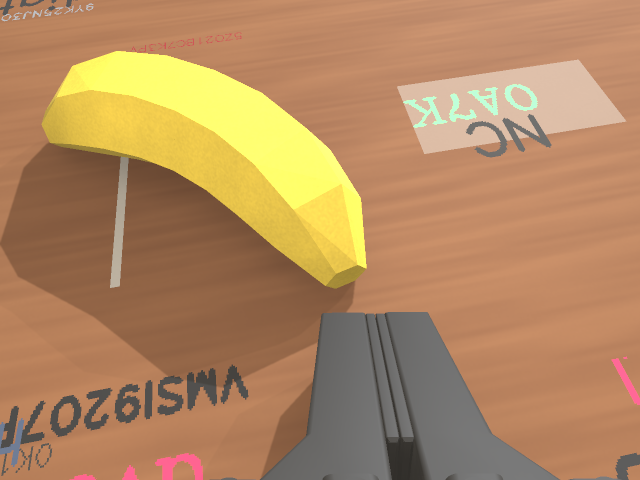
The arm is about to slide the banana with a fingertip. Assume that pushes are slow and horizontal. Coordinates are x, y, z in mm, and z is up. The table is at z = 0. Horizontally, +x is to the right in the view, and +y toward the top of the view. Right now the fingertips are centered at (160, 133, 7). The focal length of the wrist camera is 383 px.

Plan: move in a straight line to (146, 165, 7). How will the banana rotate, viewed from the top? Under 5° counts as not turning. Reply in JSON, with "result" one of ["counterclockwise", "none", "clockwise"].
{"result": "counterclockwise"}

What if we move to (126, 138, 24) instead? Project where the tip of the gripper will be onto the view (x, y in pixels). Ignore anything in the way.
(200, 294)

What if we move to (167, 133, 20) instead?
(416, 326)

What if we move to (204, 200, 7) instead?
(504, 114)

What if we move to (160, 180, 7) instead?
(362, 169)

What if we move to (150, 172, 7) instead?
(327, 195)
